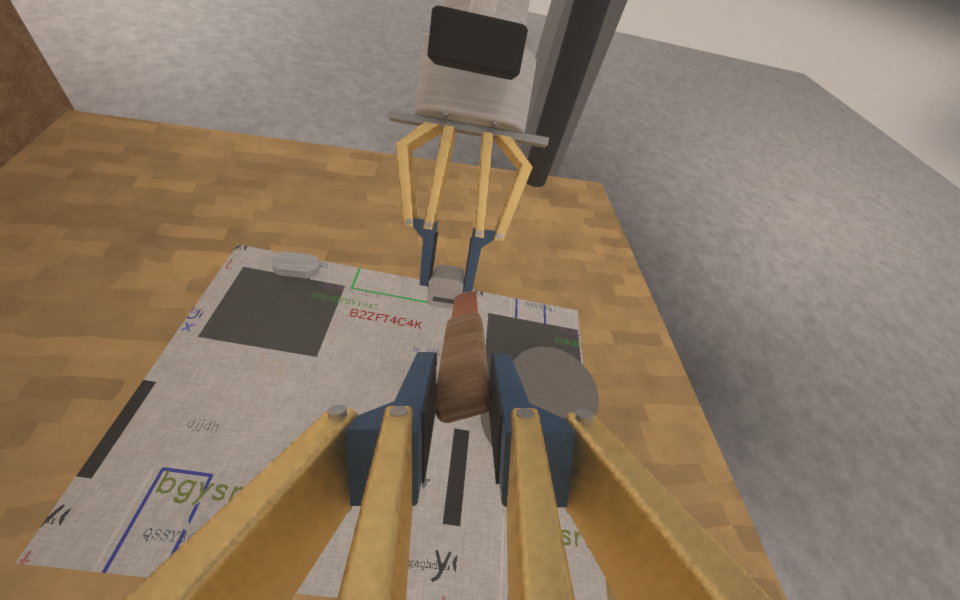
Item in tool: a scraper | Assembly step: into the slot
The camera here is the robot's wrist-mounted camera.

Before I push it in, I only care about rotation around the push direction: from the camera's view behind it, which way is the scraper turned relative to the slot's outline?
Counterclockwise
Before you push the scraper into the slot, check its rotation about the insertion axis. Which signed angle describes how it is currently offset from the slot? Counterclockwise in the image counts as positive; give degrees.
+25°
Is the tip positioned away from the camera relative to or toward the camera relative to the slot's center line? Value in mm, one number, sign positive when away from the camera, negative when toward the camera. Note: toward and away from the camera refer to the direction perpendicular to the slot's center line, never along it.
-13.5
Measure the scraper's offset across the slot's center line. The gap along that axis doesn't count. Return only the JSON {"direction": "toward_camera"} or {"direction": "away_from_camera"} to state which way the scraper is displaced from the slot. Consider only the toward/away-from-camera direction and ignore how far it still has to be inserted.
{"direction": "toward_camera"}
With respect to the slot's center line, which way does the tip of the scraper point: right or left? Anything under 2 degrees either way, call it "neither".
neither
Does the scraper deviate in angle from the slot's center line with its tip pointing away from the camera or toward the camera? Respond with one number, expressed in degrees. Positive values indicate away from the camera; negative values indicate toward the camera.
4
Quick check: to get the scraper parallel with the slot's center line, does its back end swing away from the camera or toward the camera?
Away
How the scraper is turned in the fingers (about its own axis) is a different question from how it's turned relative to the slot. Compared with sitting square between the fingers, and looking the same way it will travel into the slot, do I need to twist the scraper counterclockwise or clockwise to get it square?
clockwise
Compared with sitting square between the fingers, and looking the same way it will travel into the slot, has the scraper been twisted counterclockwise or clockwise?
counterclockwise
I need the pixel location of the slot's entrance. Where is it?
x=443, y=300
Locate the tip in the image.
x=465, y=293
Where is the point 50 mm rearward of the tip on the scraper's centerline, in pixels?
x=465, y=313
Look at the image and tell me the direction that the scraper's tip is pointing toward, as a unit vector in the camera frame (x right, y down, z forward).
[-0.03, -0.26, 0.97]
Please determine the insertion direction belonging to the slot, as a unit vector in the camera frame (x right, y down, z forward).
[0.00, -0.31, 0.95]
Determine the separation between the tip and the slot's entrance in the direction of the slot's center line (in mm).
14.8 mm
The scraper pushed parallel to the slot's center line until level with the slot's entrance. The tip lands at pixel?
x=466, y=287
